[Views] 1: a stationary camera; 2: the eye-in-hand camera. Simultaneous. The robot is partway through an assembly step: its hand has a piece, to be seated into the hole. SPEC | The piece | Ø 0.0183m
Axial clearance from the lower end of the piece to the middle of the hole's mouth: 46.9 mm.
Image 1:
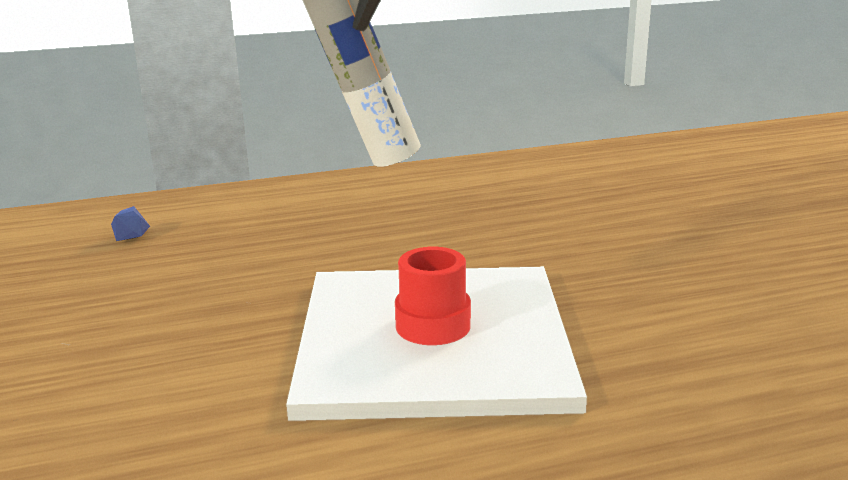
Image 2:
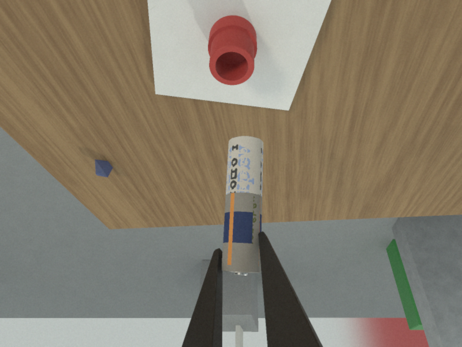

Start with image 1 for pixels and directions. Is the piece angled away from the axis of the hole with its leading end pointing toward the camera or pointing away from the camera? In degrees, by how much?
1° away
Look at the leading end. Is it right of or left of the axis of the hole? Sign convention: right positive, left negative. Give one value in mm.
-12
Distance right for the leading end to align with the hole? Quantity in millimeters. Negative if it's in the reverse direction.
12
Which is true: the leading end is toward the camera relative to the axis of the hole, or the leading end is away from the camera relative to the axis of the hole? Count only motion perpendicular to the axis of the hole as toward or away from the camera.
toward
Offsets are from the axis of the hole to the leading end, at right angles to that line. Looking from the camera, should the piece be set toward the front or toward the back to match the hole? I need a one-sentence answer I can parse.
It should be set toward the back.
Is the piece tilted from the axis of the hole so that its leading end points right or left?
right
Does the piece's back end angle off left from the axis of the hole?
yes
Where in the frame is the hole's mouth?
(431, 260)
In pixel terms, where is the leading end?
(397, 155)
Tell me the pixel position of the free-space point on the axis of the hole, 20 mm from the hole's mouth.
(431, 212)
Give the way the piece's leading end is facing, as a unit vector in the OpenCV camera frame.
[0.36, 0.84, 0.40]
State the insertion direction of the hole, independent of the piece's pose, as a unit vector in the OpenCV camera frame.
[0.02, 0.91, 0.41]
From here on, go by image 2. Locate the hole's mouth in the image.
(231, 66)
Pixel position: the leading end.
(245, 142)
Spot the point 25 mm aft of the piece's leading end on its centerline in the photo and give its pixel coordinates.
(244, 188)
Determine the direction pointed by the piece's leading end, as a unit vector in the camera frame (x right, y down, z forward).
[0.05, -0.96, 0.28]
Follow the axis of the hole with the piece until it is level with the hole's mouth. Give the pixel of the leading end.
(245, 85)
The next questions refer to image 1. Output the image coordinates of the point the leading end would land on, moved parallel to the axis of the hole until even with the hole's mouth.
(401, 272)
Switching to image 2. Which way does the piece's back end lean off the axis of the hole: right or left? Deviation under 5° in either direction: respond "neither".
neither
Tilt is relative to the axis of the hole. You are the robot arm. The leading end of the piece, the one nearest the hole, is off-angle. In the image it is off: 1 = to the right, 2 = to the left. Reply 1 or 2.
1
